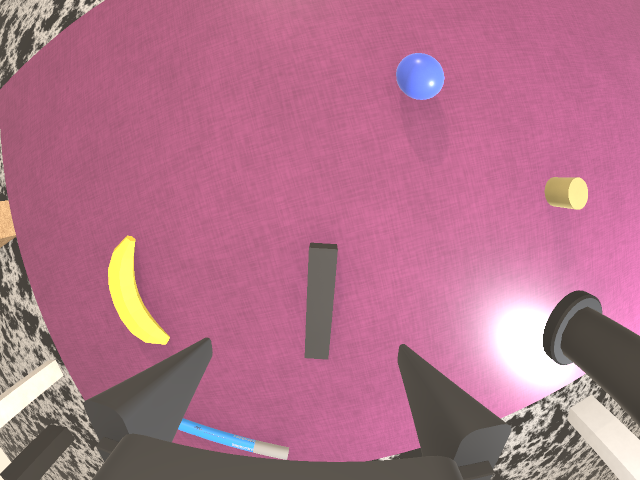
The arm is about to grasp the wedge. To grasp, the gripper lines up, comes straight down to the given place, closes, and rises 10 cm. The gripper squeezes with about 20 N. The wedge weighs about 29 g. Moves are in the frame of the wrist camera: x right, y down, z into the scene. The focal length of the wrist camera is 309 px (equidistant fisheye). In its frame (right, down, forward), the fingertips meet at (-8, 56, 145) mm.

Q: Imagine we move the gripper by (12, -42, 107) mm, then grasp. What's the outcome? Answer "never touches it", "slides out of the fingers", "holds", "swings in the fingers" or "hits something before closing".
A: holds

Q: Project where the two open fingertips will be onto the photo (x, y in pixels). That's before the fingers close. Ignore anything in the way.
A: (267, 255) and (382, 257)

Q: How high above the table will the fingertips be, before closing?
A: 12 mm
